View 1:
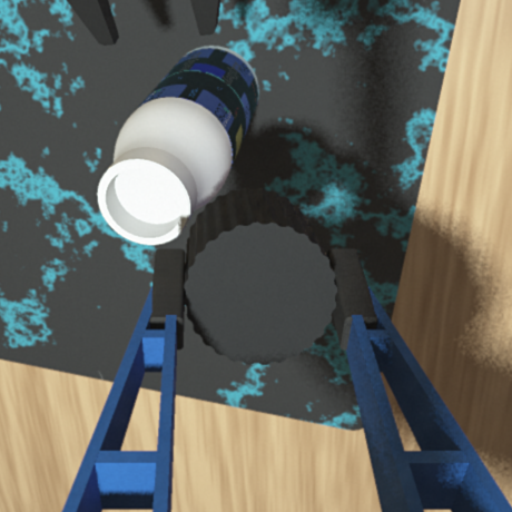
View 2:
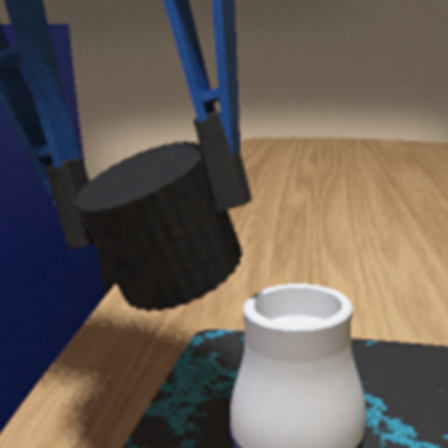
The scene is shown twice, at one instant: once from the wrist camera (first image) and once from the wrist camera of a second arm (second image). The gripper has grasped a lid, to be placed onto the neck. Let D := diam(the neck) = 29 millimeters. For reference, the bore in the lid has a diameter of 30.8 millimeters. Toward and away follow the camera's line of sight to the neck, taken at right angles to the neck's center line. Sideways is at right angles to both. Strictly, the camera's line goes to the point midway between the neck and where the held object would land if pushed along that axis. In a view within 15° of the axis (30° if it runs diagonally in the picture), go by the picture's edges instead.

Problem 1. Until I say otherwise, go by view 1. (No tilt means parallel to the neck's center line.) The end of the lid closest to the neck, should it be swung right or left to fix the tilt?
It should be swung right.
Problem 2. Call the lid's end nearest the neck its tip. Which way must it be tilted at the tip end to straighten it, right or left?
right
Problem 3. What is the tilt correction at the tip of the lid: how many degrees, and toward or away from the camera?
17° toward the camera
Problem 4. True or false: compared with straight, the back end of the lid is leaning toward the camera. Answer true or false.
true
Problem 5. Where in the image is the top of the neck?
[142, 204]
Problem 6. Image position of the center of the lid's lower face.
[250, 249]
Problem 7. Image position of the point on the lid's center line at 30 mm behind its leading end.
[259, 292]
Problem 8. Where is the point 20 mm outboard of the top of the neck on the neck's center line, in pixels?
[120, 239]
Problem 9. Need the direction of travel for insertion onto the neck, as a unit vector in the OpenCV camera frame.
[0.22, -0.43, 0.88]
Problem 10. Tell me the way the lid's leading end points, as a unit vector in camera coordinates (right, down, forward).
[0.00, -0.22, 0.98]
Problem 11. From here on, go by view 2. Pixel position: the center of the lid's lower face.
[182, 270]
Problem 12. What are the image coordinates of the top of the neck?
[297, 304]
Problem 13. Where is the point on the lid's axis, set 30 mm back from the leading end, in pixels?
[141, 179]
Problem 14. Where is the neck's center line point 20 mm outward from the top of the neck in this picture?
[297, 232]
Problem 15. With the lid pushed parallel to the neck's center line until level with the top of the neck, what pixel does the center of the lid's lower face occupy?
[184, 290]
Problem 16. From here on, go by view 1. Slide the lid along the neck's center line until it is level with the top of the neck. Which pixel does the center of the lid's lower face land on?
[253, 237]
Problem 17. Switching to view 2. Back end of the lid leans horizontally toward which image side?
Left
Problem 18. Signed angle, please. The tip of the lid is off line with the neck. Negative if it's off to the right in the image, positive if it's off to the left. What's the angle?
-15°
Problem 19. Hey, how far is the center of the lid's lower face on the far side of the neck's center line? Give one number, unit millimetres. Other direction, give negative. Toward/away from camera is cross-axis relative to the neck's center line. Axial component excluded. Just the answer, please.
+14.2
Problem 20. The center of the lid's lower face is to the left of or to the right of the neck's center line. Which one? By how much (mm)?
Left, 31.1 mm
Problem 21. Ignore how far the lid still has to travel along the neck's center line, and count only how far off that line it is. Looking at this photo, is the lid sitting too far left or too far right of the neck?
It's sitting too far left.
